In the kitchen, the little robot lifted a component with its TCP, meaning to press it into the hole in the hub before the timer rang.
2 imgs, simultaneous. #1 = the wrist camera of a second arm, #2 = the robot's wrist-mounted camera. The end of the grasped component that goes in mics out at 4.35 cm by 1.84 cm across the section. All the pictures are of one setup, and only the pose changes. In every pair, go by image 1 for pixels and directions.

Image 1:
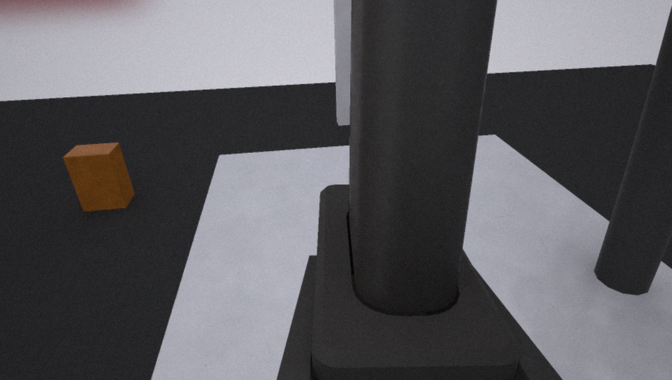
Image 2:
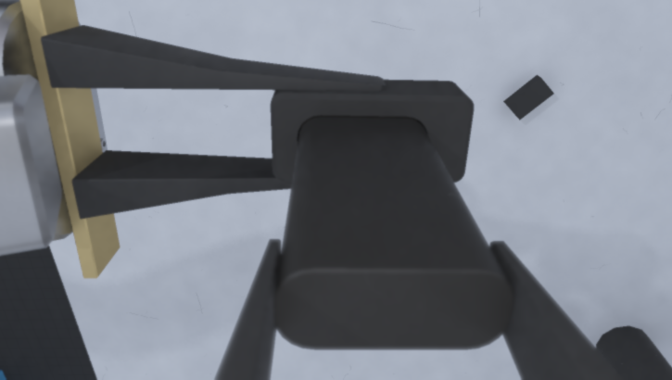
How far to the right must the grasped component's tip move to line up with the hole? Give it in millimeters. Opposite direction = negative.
0.0
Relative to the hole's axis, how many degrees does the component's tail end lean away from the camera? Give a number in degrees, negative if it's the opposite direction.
0
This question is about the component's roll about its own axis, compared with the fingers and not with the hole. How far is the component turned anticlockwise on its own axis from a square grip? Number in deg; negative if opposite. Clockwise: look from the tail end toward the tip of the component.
0
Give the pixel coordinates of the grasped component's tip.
(393, 245)
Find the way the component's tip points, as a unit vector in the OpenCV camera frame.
[0.00, 0.92, 0.39]

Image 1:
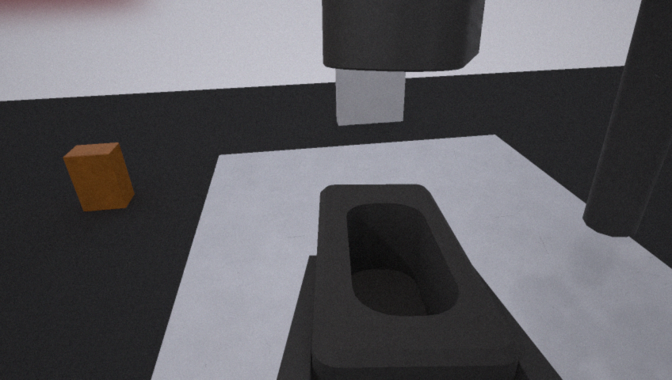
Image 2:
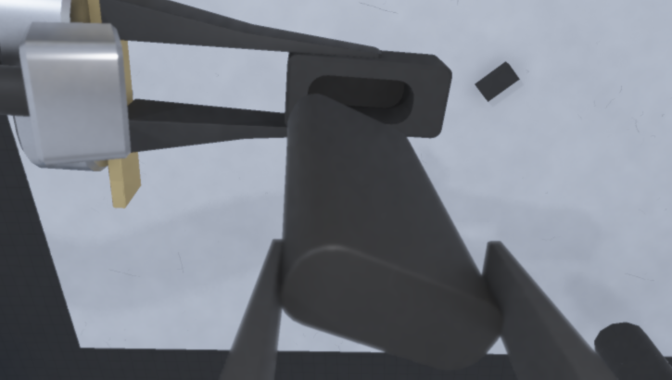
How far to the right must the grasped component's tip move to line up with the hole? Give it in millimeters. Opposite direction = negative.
-1.4
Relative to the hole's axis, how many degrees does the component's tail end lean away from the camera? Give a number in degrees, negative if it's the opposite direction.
1
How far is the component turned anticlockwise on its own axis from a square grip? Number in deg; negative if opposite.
-26
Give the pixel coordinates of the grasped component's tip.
(413, 58)
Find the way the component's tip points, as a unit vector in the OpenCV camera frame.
[0.00, 0.93, 0.37]

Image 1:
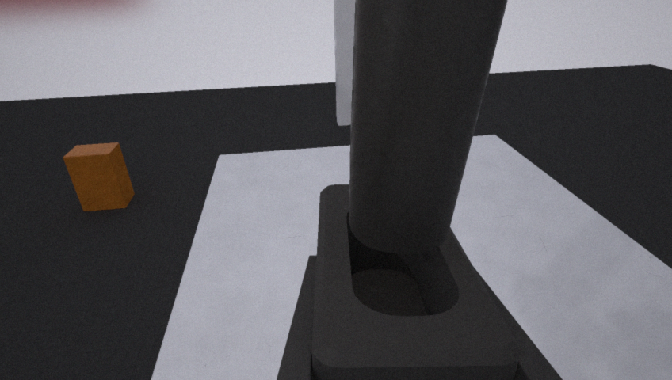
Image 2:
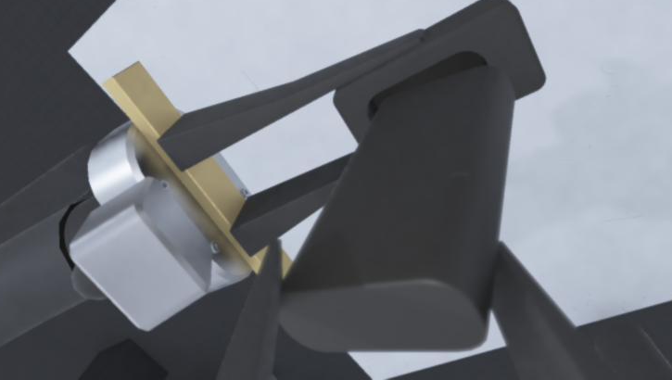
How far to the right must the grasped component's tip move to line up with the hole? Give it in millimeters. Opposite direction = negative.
1.1
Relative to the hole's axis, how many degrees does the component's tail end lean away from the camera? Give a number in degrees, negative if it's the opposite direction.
-15
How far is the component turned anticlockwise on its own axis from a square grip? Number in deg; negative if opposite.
32
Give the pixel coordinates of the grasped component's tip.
(392, 178)
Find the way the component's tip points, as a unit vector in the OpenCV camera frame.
[-0.01, 0.79, 0.62]

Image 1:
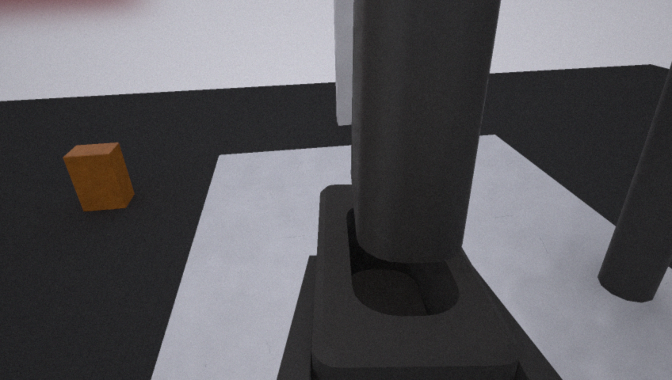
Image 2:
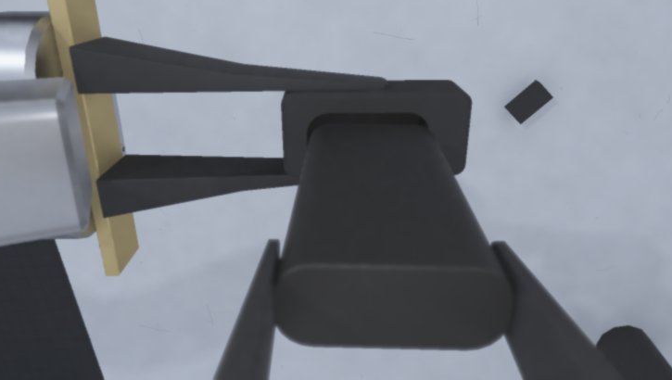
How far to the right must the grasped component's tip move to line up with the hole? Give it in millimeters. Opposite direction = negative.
-0.1
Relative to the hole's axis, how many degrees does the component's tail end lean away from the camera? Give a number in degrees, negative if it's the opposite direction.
-2
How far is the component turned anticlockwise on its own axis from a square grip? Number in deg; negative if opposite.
1
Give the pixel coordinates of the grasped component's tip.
(397, 202)
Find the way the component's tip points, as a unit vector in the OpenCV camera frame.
[0.00, 0.90, 0.43]

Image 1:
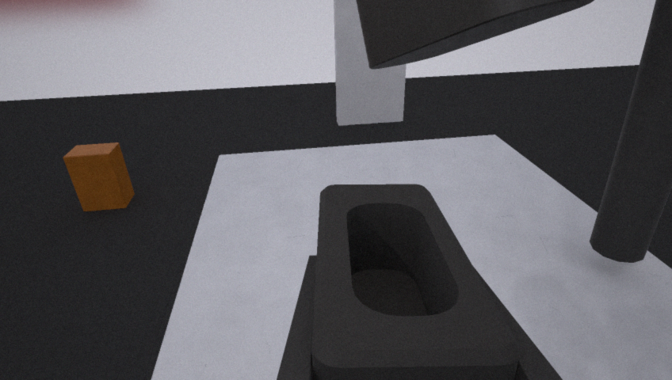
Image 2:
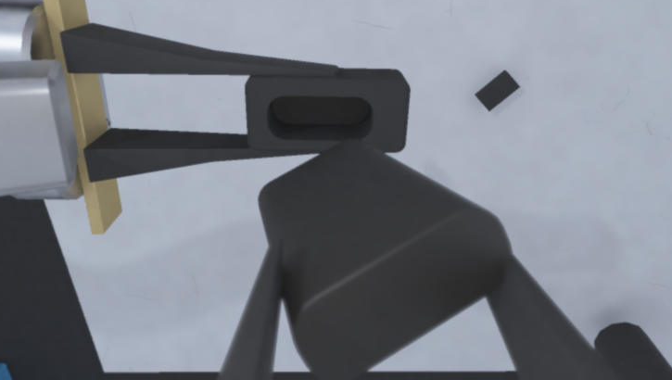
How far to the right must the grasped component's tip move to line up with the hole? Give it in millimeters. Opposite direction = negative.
-9.2
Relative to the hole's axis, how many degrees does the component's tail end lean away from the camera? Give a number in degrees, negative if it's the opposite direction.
9
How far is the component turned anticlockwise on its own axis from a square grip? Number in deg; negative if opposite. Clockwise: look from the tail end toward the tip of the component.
28
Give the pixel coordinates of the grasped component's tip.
(459, 42)
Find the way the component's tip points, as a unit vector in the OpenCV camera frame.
[0.21, 0.96, 0.18]

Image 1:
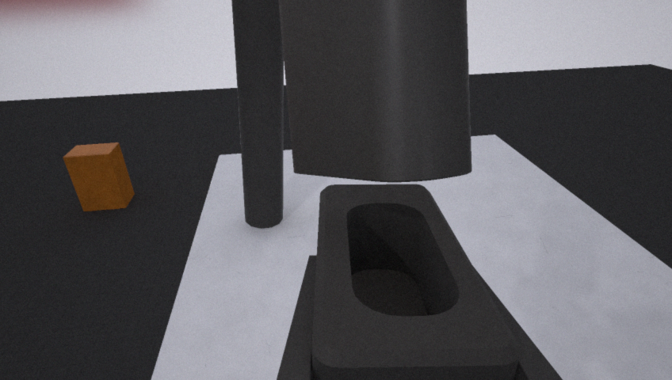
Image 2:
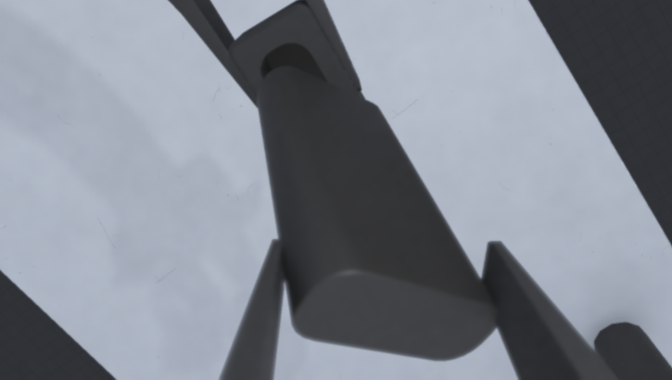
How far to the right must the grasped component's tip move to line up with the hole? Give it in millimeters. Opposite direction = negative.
5.8
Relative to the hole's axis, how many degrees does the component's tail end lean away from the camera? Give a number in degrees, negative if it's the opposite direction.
15
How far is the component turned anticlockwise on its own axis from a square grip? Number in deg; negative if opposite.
-29
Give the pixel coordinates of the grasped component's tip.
(369, 171)
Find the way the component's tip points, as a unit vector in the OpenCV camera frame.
[0.07, 0.99, 0.13]
